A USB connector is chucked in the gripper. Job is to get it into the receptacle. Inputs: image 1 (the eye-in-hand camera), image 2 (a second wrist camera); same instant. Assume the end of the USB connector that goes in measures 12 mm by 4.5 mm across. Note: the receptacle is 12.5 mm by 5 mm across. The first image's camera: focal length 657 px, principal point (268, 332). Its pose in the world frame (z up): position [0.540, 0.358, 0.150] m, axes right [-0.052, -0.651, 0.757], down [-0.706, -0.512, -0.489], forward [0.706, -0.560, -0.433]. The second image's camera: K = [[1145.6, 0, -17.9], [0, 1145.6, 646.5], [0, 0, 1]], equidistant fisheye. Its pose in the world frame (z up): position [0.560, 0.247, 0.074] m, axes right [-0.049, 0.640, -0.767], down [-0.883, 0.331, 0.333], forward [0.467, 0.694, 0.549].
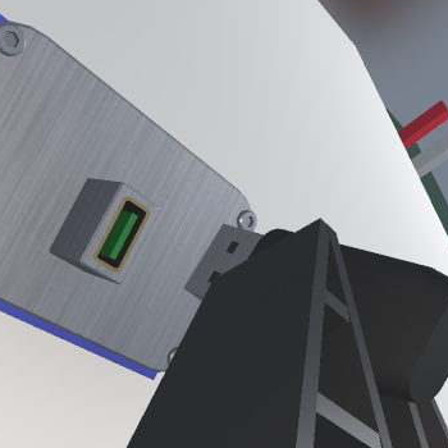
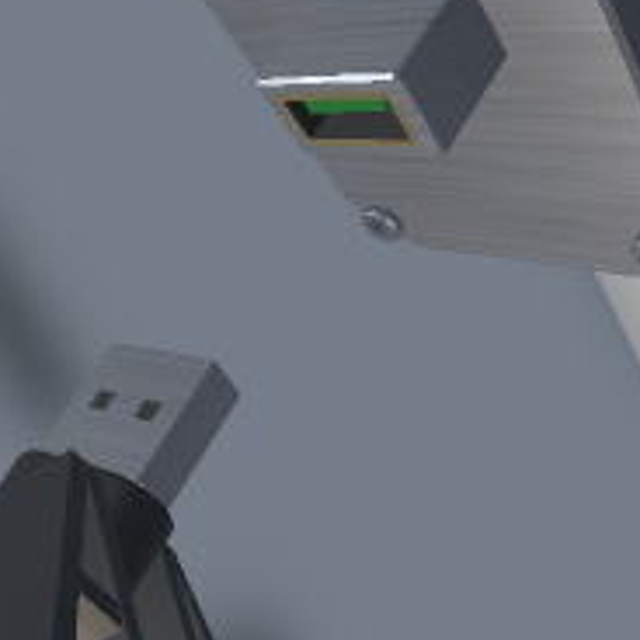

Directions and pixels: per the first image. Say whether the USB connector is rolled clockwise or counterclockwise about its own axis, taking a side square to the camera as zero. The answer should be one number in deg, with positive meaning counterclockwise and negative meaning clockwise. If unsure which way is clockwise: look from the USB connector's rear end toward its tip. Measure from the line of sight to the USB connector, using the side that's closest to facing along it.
-15
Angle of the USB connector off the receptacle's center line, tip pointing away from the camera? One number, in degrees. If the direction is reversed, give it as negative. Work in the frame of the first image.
0
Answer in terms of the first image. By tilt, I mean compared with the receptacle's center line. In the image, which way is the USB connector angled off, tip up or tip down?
Tip up
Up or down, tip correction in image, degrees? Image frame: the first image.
Down 3°
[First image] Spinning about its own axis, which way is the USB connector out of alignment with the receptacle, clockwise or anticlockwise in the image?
It's out clockwise.
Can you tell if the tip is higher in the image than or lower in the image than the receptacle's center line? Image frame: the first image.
lower
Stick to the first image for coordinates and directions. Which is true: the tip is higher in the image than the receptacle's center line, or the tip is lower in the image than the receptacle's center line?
lower
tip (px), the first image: (212, 262)
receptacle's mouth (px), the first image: (122, 234)
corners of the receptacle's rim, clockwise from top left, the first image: (127, 199), (147, 212), (117, 269), (96, 257)
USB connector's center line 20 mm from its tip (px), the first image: (294, 292)
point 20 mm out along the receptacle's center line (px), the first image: (178, 248)
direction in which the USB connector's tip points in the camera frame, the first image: [-0.62, -0.28, 0.74]
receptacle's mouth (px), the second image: (345, 119)
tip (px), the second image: (175, 366)
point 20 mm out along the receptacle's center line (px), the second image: (235, 278)
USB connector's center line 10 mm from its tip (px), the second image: (111, 465)
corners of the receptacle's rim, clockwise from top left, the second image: (282, 100), (386, 98), (412, 140), (309, 139)
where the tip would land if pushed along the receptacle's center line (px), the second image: (349, 116)
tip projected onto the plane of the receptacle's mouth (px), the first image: (122, 238)
